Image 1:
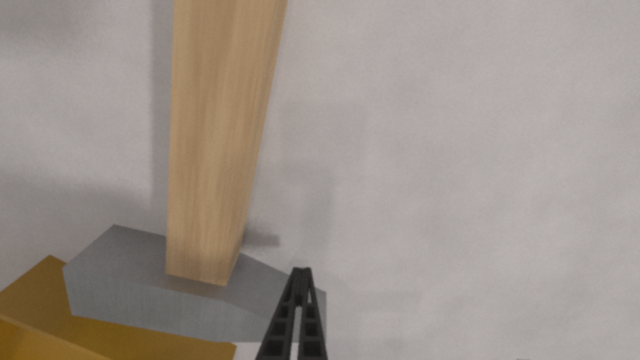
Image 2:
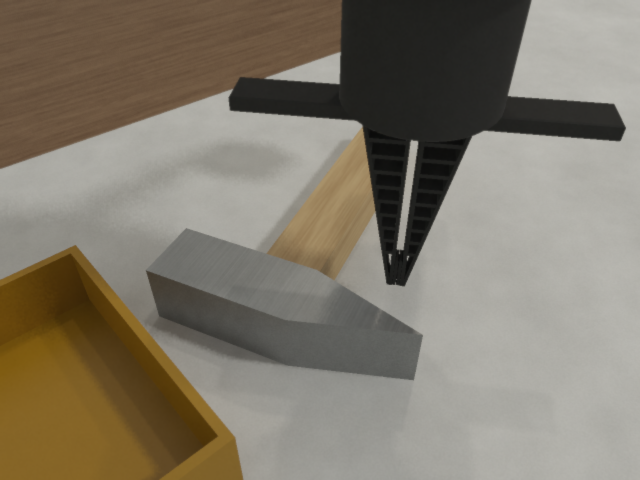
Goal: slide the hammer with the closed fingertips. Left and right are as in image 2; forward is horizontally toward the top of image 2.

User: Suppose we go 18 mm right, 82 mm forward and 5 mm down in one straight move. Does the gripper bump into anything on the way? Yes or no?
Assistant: No
